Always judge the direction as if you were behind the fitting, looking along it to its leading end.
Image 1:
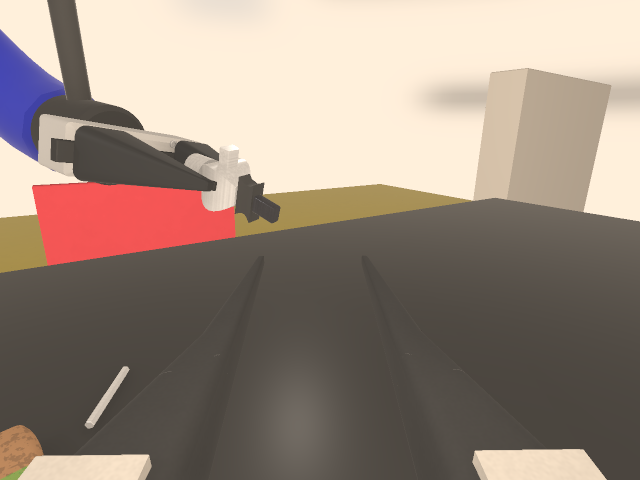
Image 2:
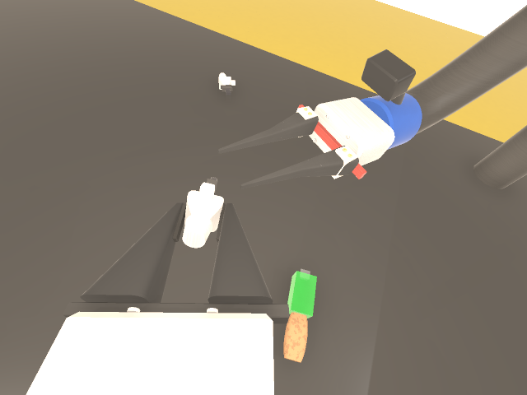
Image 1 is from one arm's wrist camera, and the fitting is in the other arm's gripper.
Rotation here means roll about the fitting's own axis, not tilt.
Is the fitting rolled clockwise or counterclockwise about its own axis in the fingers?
clockwise
